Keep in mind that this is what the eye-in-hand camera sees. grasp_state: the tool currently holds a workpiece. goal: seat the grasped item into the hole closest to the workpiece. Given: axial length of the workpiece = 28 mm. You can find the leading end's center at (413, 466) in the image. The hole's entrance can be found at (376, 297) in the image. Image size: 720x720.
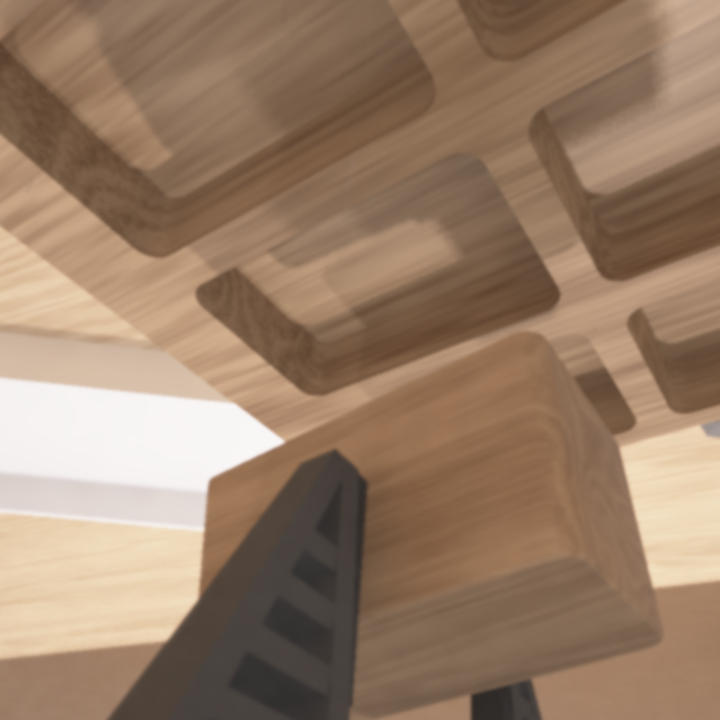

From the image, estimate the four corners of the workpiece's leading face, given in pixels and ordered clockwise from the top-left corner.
(202, 480), (533, 324), (621, 452), (335, 560)

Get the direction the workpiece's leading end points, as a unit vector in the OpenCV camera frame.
[-0.08, -0.87, 0.49]

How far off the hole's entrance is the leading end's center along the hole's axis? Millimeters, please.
31 mm

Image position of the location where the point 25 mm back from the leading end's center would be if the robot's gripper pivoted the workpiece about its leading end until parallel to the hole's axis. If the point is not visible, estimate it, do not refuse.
(404, 643)

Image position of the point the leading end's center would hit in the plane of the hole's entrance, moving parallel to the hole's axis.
(423, 295)

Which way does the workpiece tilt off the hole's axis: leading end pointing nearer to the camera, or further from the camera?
Further

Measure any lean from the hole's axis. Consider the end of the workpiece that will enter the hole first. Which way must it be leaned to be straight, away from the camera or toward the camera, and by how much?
Toward the camera, 3.0°

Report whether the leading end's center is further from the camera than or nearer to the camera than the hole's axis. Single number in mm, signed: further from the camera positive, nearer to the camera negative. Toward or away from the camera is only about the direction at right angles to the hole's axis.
-1

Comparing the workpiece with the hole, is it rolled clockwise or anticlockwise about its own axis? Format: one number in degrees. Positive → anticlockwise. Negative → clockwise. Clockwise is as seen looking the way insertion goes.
0.0

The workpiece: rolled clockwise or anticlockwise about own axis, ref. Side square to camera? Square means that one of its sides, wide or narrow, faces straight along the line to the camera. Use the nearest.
Anticlockwise

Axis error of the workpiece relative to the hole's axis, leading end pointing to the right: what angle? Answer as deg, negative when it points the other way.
-6.0

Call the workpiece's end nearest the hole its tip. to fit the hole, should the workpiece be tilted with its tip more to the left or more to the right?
right
